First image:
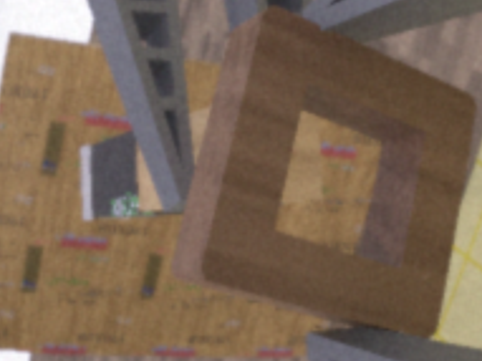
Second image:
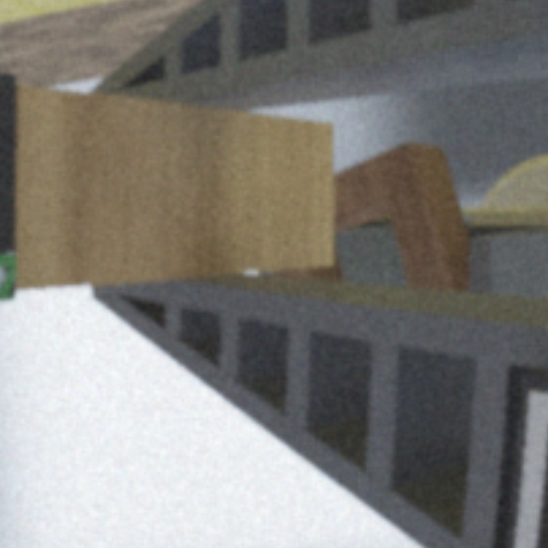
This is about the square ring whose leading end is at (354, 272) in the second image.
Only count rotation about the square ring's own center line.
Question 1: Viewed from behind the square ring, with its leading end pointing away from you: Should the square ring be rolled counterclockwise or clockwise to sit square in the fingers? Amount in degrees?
17° counterclockwise

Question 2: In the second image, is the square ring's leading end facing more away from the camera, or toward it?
Toward
